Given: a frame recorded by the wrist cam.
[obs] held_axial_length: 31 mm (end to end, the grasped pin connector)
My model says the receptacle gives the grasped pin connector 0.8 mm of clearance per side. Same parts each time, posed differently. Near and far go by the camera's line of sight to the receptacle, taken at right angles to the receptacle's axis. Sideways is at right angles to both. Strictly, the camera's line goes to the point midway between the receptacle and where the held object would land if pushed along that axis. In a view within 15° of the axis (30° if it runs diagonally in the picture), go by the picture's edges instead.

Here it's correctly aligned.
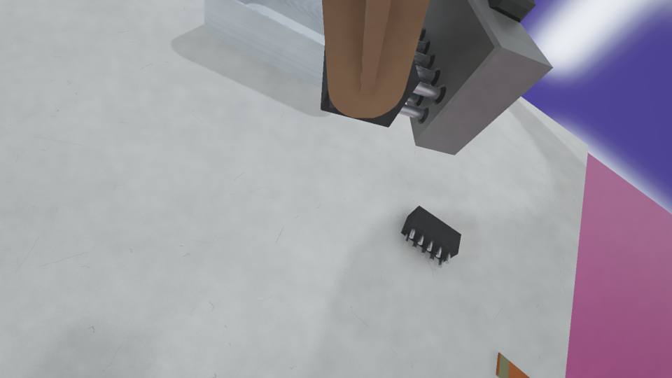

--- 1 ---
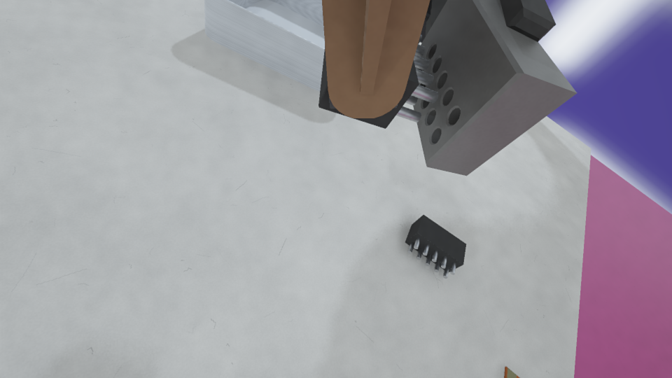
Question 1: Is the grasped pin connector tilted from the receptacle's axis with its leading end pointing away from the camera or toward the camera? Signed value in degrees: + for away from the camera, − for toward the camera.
0.2
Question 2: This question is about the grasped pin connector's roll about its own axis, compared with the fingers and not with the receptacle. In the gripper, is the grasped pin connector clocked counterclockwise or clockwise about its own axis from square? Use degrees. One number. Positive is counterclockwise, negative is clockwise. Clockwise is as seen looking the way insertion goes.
0.0
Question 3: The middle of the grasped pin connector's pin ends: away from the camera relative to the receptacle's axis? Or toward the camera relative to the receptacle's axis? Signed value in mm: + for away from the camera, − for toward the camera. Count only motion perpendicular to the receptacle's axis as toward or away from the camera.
6.7
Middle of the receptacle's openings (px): (433, 90)
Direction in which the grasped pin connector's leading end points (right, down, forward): [0.94, 0.22, 0.28]
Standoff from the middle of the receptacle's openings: 3.4 mm

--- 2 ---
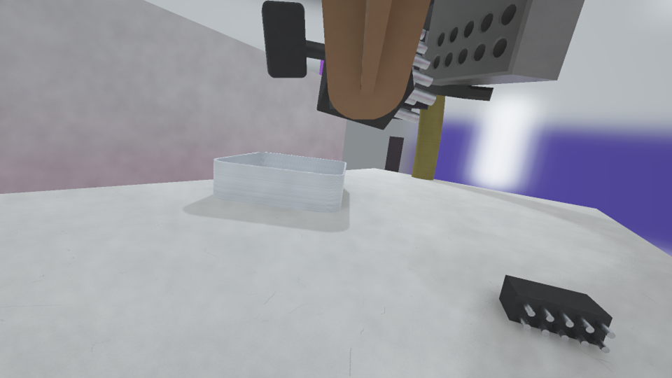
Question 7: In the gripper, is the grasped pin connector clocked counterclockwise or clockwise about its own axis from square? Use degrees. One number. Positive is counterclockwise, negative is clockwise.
-4.7
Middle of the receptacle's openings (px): (464, 42)
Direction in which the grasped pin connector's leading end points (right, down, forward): [0.95, 0.21, 0.24]
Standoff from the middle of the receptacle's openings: 14.3 mm

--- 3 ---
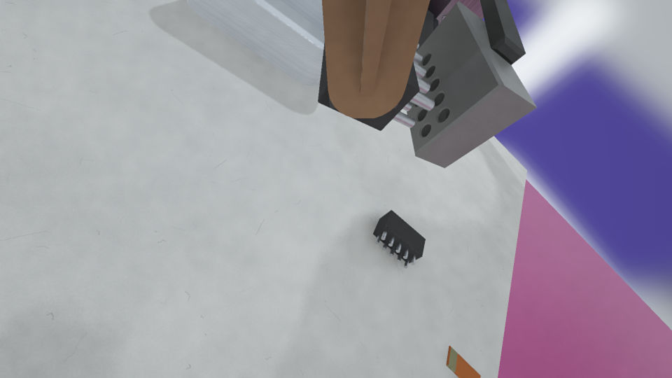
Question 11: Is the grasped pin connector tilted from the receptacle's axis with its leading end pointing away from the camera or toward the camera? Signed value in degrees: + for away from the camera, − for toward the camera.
-1.2
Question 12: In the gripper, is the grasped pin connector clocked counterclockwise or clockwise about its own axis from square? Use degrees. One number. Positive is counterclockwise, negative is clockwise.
0.0
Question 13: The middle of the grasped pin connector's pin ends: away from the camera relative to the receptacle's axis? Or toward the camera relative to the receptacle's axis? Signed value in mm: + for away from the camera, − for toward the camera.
-5.1
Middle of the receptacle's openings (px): (425, 92)
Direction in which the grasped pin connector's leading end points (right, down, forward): [0.88, 0.28, 0.38]
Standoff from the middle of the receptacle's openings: 9.2 mm

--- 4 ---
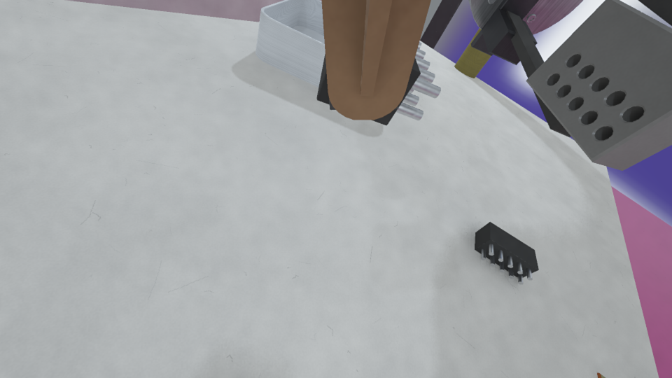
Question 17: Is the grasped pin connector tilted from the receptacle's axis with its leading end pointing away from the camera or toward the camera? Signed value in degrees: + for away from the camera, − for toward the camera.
-3.5
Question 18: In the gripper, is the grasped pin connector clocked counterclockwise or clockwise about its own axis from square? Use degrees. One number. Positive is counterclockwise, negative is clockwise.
7.1
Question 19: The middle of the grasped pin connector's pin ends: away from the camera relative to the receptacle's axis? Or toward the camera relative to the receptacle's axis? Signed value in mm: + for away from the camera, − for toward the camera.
4.6
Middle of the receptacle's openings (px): (586, 94)
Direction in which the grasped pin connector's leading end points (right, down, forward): [0.93, 0.27, 0.24]
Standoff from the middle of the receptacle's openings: 59.8 mm

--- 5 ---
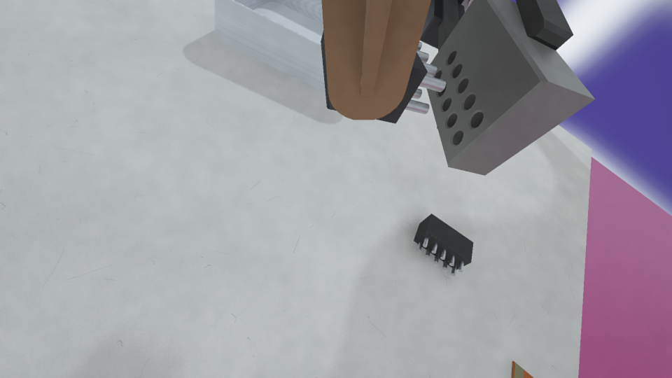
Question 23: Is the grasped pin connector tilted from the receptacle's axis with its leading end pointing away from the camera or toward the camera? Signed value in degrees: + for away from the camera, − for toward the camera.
3.1
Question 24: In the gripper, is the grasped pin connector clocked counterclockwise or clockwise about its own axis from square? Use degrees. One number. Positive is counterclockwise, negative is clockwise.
6.0
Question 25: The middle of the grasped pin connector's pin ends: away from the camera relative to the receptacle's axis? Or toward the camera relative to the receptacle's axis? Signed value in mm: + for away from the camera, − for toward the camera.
4.9
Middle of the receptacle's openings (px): (453, 95)
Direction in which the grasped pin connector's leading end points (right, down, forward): [0.95, 0.12, 0.29]
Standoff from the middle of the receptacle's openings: 13.1 mm
